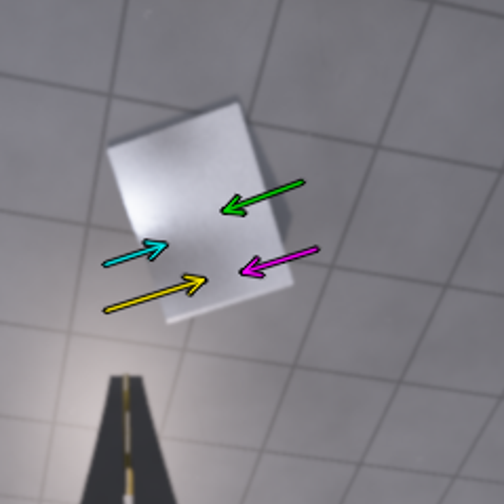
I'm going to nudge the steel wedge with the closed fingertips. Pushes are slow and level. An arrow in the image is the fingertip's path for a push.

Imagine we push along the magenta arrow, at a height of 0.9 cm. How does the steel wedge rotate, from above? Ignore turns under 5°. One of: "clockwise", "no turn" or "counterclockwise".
clockwise
